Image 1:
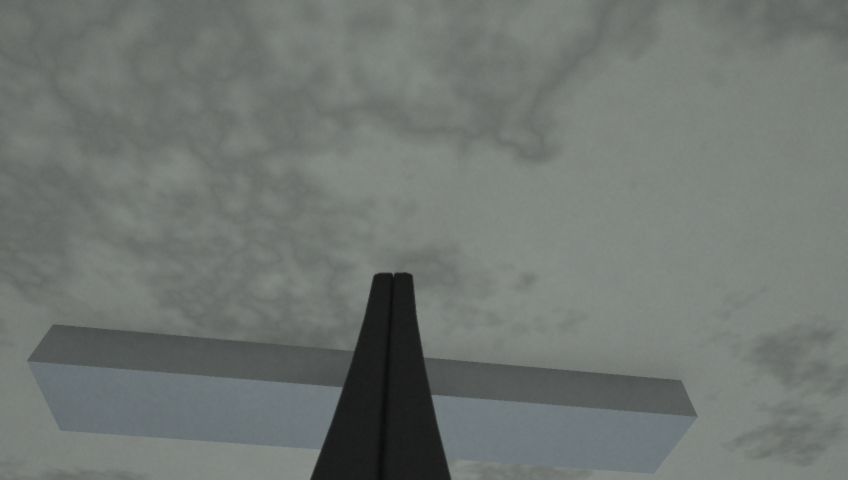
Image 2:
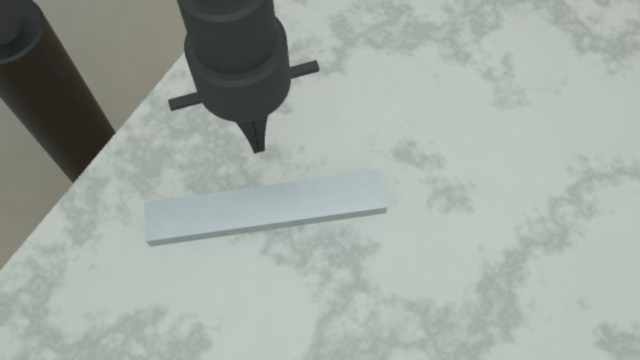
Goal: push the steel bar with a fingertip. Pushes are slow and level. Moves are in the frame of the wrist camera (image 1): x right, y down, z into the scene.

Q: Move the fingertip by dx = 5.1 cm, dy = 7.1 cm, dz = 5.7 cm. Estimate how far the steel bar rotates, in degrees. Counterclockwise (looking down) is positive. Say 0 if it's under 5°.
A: -20

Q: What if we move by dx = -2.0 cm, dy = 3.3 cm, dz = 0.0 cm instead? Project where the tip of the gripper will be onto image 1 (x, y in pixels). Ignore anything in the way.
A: [323, 399]
